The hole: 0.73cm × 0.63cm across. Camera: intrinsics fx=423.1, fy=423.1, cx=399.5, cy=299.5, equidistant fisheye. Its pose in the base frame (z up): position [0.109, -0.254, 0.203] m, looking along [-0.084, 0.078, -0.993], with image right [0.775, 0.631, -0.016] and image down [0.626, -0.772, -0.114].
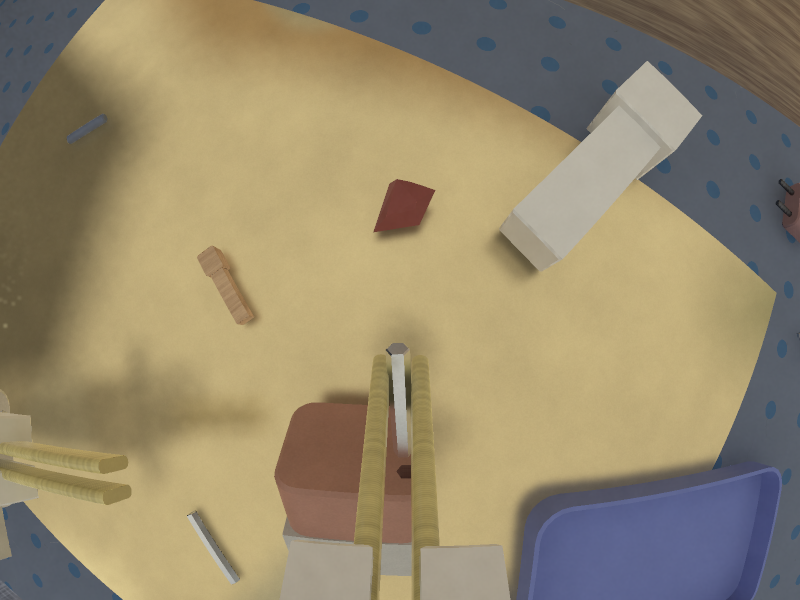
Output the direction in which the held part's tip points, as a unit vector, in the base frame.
[0.52, -0.59, -0.61]
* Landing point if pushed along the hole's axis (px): (403, 464)
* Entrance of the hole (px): (406, 471)
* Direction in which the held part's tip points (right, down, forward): [0.04, 0.85, 0.52]
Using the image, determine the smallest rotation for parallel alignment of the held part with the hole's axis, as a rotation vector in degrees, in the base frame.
[-3, 0, -3]
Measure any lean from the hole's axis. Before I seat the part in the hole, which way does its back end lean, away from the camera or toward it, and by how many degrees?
Toward the camera, by 3 degrees.
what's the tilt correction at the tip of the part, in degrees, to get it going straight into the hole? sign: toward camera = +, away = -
+3°
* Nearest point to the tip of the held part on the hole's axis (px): (406, 458)
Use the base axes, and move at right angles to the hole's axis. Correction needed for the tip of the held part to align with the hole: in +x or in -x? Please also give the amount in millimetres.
2.2 mm +x
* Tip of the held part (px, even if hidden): (403, 451)
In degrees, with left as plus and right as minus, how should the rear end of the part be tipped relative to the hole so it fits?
-3°
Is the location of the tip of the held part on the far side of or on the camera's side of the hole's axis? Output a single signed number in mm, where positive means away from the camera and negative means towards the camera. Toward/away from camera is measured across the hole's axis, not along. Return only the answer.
3.3
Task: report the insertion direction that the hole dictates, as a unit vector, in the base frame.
[0.49, -0.65, -0.58]
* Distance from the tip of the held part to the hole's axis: 3.6 mm
